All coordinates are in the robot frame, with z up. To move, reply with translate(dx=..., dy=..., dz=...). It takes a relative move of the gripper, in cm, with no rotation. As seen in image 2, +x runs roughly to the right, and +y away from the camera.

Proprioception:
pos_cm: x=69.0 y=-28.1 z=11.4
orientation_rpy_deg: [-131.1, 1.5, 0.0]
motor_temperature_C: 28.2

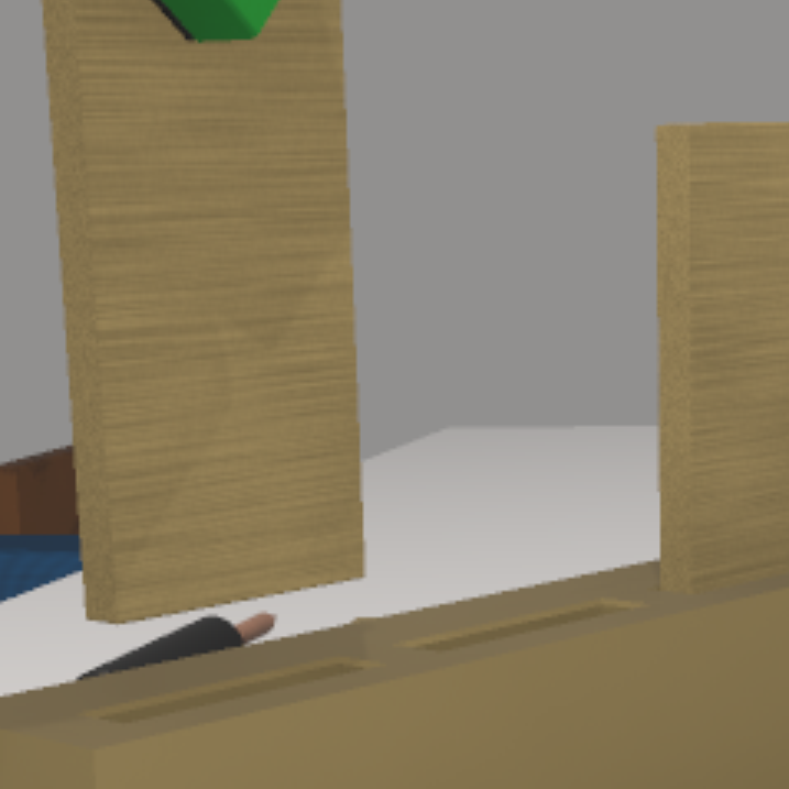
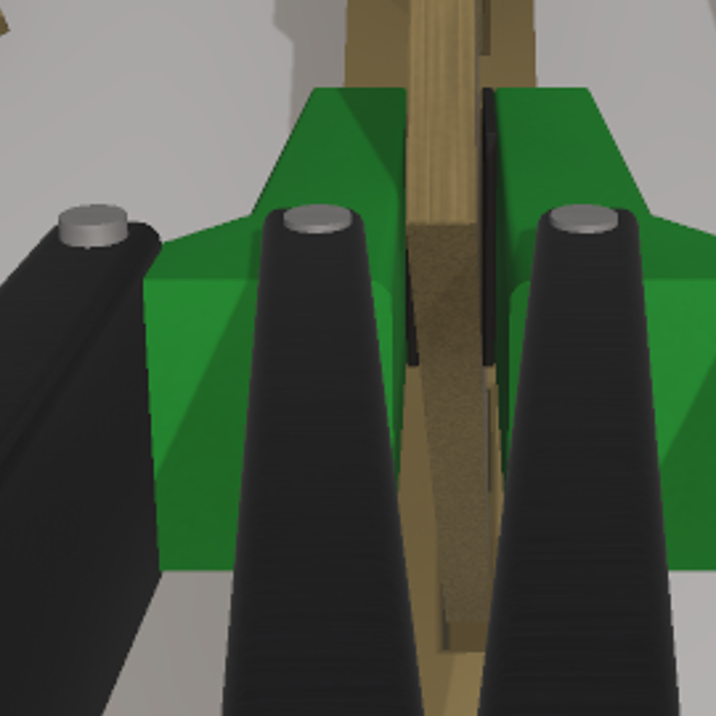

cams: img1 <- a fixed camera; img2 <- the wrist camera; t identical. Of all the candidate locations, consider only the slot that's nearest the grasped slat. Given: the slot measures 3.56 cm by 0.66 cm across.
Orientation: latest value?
[-131.1, 1.5, 0.0]
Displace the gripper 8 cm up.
translate(dx=0.0, dy=0.0, dz=8.0)
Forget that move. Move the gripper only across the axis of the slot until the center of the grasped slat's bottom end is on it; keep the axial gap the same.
translate(dx=0.0, dy=0.1, dz=0.0)
